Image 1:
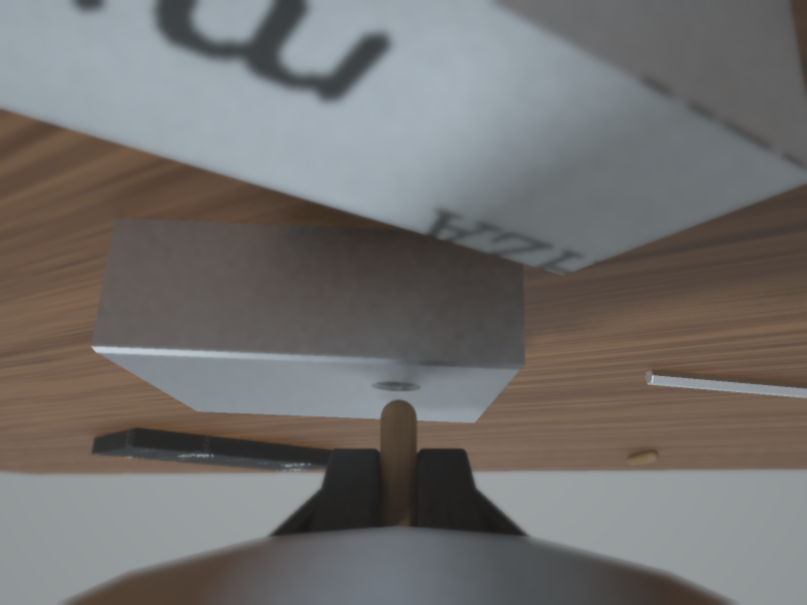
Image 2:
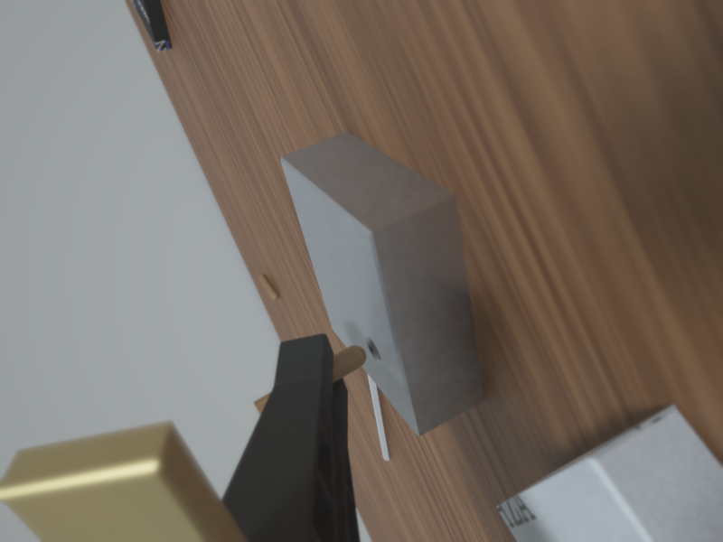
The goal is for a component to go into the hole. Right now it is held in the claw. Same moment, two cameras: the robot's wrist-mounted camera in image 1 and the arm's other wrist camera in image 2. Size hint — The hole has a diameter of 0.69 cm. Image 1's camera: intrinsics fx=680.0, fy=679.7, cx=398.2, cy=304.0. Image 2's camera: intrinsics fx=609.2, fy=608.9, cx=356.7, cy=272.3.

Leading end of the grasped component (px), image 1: (398, 400)
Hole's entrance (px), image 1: (395, 386)
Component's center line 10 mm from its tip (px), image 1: (398, 460)
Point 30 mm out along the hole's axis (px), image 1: (388, 578)
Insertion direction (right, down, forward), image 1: [0.04, -0.95, 0.31]
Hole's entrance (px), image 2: (373, 349)
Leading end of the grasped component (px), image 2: (364, 351)
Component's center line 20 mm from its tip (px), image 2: (299, 389)
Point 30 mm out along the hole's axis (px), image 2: (269, 401)
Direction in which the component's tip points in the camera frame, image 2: [0.84, -0.46, 0.28]
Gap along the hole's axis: 0.002 m
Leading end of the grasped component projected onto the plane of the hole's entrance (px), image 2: (370, 347)
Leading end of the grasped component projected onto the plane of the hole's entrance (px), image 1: (399, 388)
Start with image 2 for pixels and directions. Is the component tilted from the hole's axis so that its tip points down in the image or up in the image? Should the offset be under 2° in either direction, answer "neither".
Up
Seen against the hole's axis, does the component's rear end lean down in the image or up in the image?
Down
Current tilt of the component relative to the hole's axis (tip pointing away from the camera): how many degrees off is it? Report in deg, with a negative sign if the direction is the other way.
+1
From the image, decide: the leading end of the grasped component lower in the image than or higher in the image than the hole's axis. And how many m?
0.001 m higher
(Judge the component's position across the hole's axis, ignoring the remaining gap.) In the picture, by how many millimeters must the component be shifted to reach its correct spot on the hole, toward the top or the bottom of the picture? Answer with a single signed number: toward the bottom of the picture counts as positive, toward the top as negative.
+1 mm
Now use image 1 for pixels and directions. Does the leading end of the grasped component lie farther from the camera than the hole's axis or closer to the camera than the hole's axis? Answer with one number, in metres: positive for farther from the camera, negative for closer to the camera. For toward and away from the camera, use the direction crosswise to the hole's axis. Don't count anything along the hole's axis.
+0.002
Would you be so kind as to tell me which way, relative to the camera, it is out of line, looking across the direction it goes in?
Away from the camera
